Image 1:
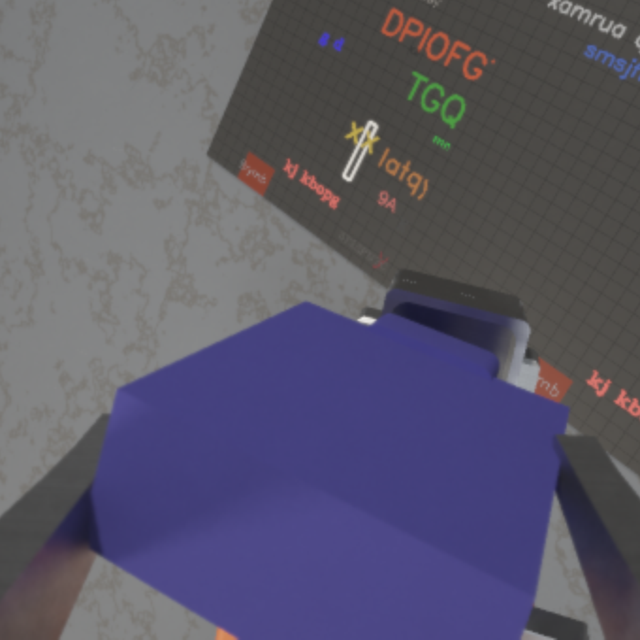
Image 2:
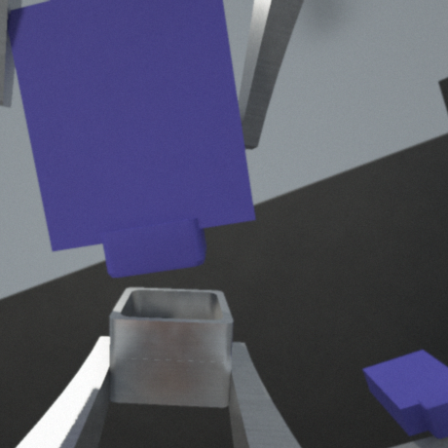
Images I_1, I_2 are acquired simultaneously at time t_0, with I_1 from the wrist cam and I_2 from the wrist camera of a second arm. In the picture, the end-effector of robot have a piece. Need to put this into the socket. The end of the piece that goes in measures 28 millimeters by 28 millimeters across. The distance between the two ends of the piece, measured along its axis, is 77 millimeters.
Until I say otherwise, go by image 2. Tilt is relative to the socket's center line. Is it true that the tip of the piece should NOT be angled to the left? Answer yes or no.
no
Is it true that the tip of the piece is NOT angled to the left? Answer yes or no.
yes
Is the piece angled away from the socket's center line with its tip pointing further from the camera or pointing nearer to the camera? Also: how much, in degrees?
1° nearer
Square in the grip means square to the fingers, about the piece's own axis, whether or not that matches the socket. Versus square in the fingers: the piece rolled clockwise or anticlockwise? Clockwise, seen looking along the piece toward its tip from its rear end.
clockwise
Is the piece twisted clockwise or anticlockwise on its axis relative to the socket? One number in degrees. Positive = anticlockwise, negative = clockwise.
-4
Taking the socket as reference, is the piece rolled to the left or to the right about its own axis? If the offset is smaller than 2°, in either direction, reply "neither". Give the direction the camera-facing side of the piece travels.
left
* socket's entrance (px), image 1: [442, 372]
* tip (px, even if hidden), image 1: [424, 389]
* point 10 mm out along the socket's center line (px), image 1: [441, 388]
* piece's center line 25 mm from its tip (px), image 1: [392, 427]
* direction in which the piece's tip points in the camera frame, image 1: [0.37, -0.04, 0.93]
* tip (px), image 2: [162, 263]
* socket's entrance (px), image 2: [172, 303]
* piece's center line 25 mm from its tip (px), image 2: [148, 183]
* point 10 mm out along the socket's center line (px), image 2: [173, 271]
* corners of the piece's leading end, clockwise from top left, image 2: [109, 278], [129, 261], [205, 250], [203, 265]
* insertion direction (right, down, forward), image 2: [-0.03, 0.99, 0.11]
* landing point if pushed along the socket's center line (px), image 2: [161, 302]
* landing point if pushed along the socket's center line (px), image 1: [426, 370]
